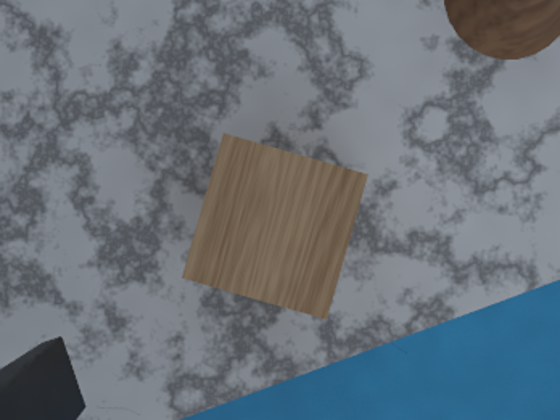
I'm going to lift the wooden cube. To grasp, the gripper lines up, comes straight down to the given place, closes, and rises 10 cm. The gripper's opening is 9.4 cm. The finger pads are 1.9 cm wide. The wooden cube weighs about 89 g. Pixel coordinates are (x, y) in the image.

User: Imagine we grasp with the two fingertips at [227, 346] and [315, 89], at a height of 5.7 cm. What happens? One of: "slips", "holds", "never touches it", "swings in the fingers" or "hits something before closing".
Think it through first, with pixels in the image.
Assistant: Way in: clear.
Between the pads: nothing. They close 0.4 cm short of it.
Answer: never touches it
